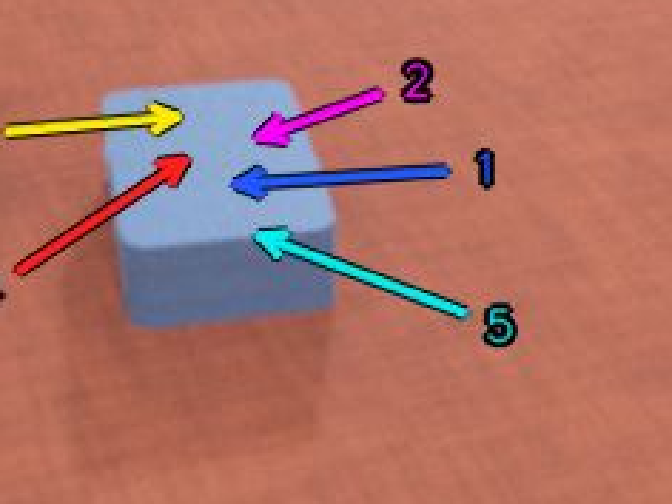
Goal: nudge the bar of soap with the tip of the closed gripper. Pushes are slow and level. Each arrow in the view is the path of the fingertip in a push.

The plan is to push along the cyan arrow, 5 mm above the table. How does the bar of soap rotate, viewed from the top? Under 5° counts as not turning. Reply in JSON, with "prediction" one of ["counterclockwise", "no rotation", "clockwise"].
{"prediction": "clockwise"}
